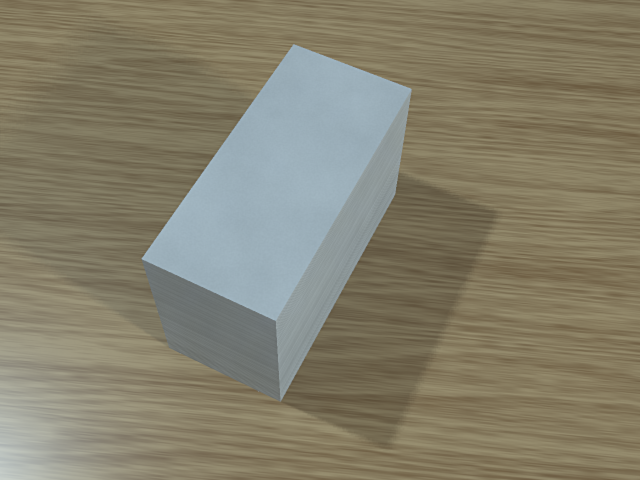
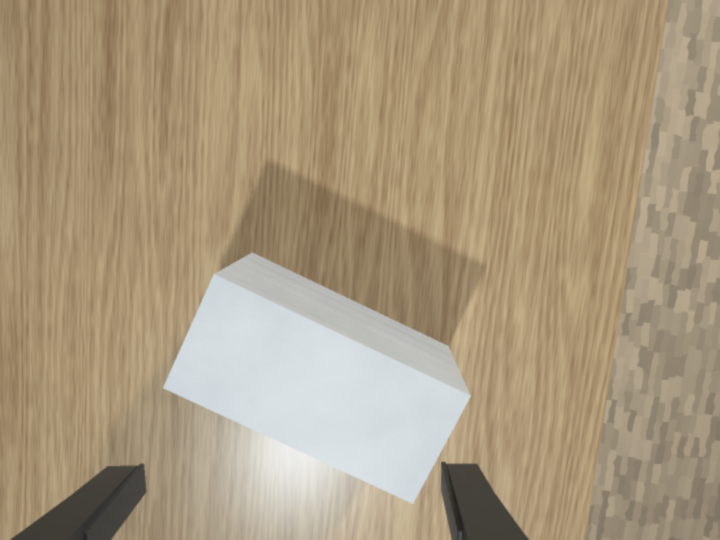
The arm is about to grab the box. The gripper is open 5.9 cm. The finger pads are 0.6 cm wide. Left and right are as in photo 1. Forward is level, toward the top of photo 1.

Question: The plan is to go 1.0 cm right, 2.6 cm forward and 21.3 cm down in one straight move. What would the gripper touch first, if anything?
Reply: The box
